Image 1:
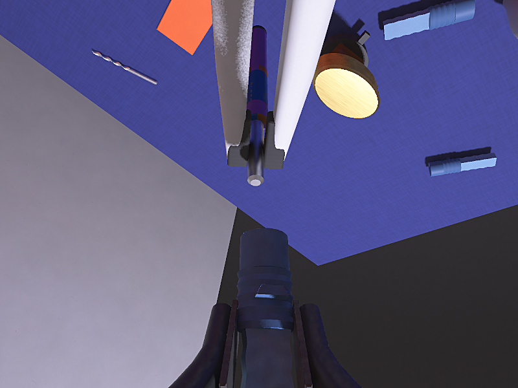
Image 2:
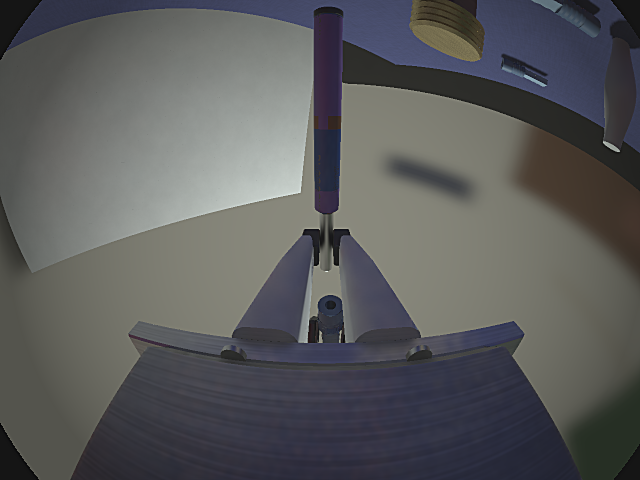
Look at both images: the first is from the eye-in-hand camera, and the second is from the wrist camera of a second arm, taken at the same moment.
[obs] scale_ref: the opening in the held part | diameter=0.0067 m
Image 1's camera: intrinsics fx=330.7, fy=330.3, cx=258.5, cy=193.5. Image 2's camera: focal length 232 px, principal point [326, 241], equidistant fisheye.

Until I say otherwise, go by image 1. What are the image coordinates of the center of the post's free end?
[255, 182]
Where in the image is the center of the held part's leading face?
[264, 237]
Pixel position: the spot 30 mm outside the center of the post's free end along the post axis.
[254, 252]
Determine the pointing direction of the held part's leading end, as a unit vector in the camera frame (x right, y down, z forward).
[-0.01, -0.85, 0.52]
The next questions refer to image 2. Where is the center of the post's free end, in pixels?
[326, 269]
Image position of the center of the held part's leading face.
[330, 305]
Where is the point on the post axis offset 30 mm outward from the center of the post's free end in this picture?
[325, 305]
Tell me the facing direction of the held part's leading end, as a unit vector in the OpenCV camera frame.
[-0.02, -0.75, -0.66]
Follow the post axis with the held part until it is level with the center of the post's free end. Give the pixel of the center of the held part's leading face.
[331, 272]
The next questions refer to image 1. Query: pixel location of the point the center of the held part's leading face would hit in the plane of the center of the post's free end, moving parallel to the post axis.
[263, 178]
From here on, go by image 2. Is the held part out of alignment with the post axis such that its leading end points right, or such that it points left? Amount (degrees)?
left, 1.2 degrees
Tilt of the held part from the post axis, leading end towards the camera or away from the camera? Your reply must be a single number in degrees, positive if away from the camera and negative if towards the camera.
-7.4
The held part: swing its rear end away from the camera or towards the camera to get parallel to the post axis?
towards
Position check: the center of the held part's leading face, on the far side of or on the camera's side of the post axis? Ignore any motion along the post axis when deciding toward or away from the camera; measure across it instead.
camera's side
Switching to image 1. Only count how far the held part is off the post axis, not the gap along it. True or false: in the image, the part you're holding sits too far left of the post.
False
